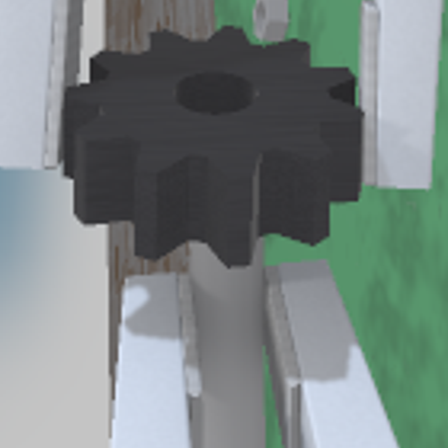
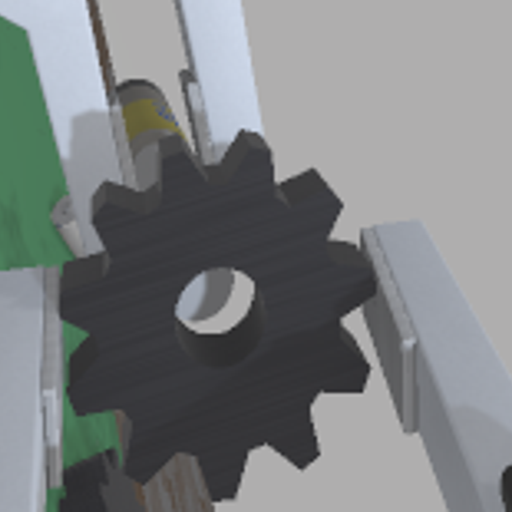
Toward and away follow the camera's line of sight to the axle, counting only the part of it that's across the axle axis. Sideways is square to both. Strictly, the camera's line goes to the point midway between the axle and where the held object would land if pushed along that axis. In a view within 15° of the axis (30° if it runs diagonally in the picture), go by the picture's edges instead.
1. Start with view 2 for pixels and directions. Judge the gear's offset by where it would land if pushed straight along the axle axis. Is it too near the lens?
No

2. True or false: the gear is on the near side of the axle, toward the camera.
False

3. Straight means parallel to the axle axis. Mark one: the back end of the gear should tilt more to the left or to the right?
right

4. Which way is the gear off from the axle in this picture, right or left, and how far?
Right, 1.4 mm
